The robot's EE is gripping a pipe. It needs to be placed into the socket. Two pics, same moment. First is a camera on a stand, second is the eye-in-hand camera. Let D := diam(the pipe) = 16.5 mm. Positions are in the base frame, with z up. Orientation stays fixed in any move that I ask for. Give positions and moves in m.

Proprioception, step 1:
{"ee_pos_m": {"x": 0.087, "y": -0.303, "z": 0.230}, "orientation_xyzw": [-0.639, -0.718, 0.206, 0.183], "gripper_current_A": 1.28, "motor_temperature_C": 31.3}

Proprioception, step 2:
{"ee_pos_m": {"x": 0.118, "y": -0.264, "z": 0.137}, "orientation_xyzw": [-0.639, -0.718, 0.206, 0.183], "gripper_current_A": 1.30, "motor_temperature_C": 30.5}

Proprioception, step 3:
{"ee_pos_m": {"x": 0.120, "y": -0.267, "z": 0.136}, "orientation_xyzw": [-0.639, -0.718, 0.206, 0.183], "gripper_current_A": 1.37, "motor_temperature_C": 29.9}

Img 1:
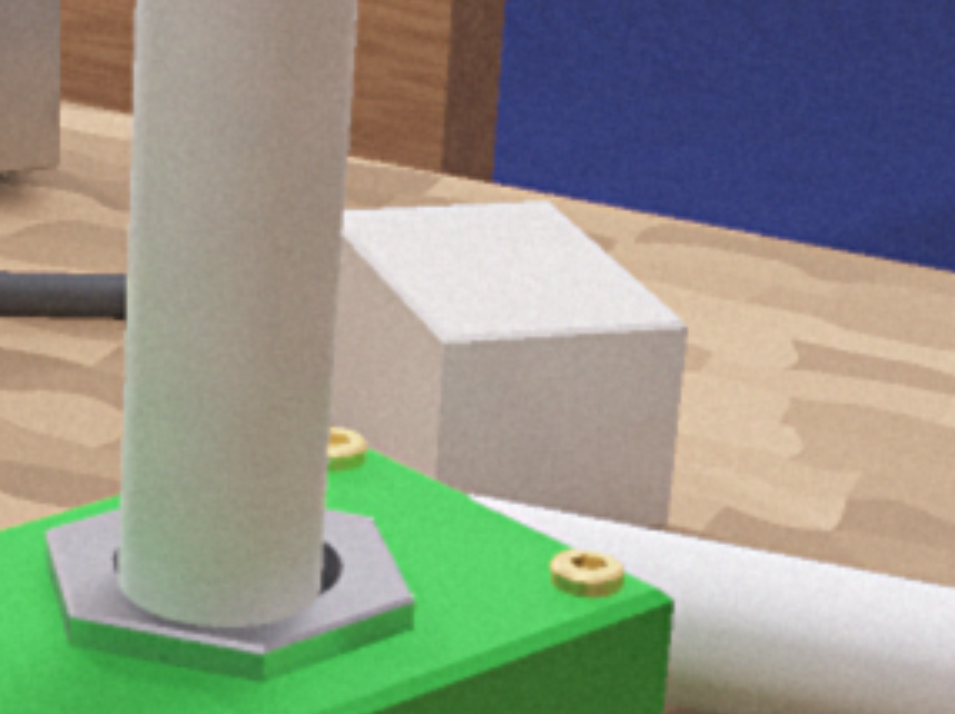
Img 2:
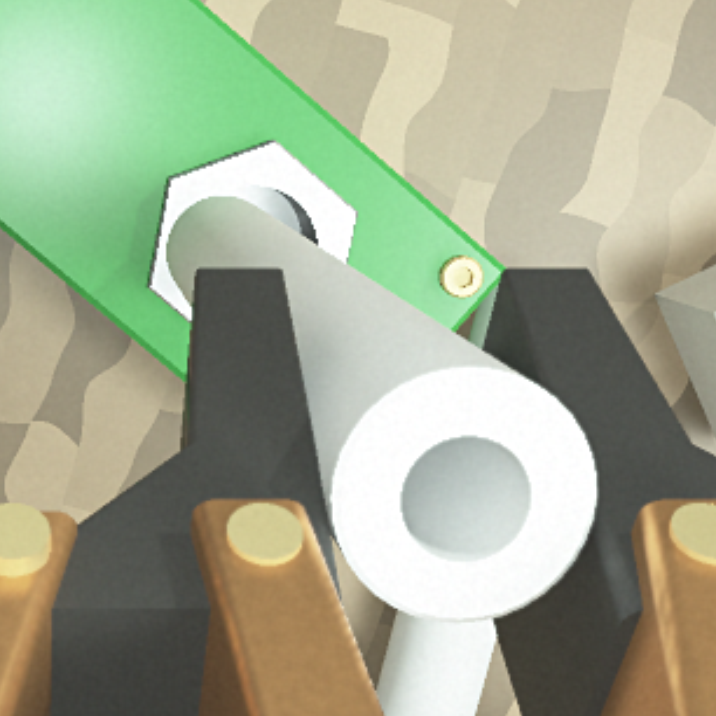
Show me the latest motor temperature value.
29.9 C
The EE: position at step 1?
{"x": 0.087, "y": -0.303, "z": 0.230}
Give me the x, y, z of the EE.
{"x": 0.120, "y": -0.267, "z": 0.136}
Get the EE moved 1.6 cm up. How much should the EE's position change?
{"x": 0.000, "y": 0.000, "z": 0.016}
